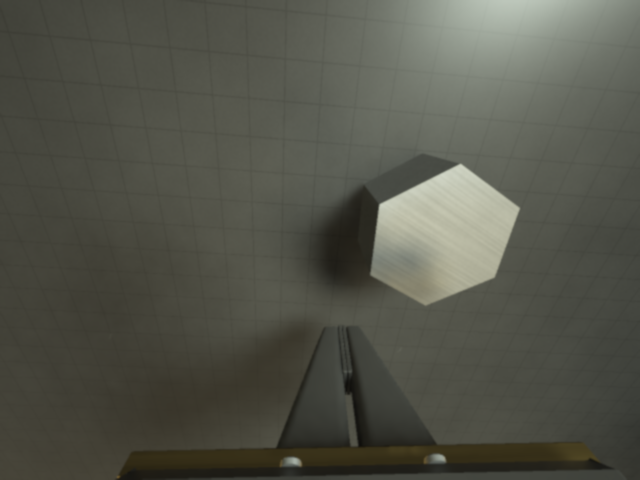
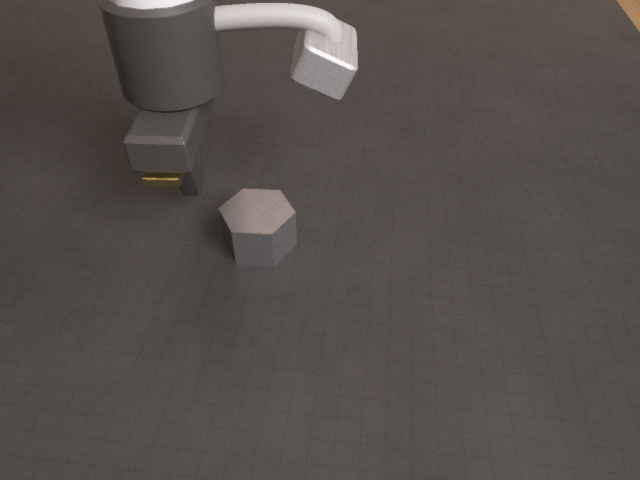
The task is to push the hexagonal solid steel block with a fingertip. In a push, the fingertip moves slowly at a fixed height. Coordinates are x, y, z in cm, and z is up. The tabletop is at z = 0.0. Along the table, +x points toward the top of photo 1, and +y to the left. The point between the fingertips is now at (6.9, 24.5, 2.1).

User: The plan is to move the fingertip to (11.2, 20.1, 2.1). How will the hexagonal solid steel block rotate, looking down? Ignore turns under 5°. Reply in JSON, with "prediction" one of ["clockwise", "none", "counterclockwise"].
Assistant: {"prediction": "counterclockwise"}

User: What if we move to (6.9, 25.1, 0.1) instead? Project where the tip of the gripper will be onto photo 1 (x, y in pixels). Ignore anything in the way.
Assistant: (326, 307)

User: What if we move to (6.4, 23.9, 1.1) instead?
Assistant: (352, 329)

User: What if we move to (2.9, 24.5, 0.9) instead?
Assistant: (337, 375)

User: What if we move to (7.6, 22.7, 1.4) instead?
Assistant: (380, 311)
